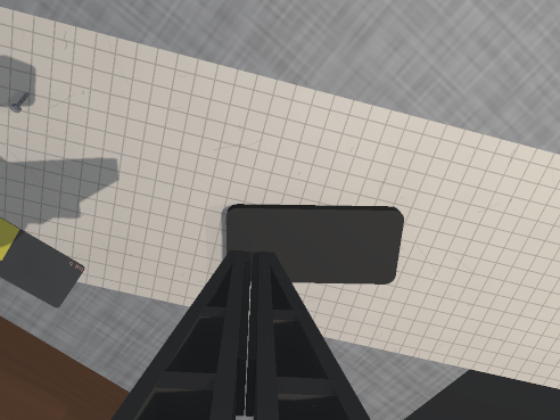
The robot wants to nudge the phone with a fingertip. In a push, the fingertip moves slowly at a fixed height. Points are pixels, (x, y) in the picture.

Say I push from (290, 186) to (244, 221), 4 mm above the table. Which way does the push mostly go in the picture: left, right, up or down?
left

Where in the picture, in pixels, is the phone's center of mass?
(312, 244)

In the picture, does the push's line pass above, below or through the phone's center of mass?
Above it

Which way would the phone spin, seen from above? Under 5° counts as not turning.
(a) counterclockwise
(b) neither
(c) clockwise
a
